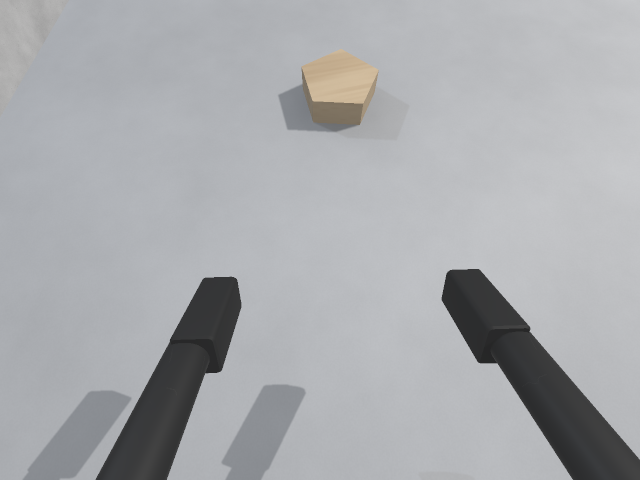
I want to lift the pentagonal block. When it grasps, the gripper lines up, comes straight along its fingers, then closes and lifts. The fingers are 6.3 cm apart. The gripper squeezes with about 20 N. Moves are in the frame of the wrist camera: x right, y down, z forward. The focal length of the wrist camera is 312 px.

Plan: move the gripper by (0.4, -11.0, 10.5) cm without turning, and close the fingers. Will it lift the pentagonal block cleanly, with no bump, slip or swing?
Yes

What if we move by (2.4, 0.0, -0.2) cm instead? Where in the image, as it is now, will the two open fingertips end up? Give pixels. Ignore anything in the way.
(317, 293) and (523, 286)

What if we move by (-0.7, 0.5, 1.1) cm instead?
(228, 301) and (410, 295)
